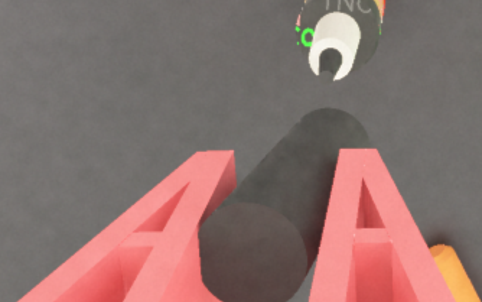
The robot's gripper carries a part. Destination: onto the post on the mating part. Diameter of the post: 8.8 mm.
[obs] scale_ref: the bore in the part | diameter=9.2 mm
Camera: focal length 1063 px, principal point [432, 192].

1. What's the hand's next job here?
Tilt the part's back end 7° right and 6° away from the camera, pivoting on its leading end. Move the part 0.0031 m left and 0.0016 m away from the camera. Then push it straight on.
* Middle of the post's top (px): [325, 77]
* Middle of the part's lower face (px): [330, 147]
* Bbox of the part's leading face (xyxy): [289, 107, 370, 187]
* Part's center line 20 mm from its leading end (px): [301, 186]
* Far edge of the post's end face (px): [324, 85]
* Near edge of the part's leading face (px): [340, 109]
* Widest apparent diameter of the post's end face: 15 px
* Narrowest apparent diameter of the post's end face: 14 px
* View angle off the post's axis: 19°
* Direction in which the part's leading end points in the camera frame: [0.08, -0.28, 0.96]
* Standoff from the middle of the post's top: 0.0335 m
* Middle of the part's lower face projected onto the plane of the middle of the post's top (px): [345, 73]
